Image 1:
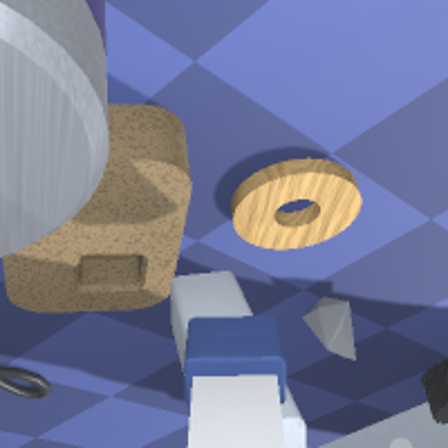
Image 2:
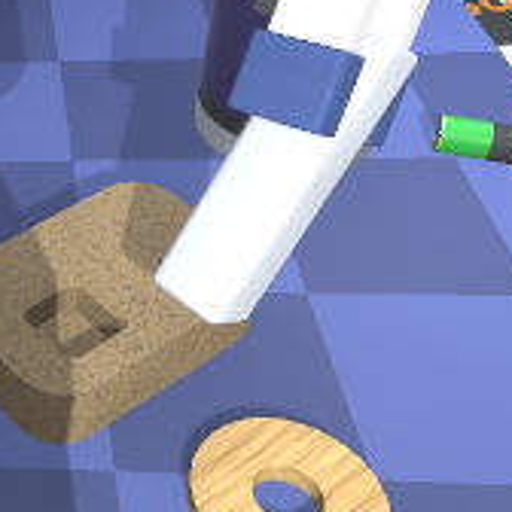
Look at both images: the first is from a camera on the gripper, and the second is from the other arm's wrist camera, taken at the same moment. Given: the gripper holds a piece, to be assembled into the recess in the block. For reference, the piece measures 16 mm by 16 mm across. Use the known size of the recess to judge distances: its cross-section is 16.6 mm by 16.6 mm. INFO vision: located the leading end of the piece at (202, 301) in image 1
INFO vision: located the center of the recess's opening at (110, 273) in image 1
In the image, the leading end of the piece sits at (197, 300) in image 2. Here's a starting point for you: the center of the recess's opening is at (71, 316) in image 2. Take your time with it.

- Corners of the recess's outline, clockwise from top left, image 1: (79, 257), (143, 256), (139, 288), (78, 290)
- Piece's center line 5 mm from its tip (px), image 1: (206, 311)
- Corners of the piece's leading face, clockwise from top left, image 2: (152, 281), (185, 279), (241, 320), (210, 324)
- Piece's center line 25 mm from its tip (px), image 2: (263, 196)
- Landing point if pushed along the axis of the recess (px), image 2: (186, 352)
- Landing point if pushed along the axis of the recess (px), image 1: (196, 246)
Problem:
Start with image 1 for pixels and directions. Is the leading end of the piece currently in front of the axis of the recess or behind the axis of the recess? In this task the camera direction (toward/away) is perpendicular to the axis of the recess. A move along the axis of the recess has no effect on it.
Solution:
In front
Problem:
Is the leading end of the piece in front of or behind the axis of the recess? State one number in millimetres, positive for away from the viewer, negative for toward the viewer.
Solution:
-9.7
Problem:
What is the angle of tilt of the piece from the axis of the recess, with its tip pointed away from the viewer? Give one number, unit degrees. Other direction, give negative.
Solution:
33.5
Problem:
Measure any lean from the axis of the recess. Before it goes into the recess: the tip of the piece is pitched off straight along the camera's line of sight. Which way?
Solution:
Away from the lens
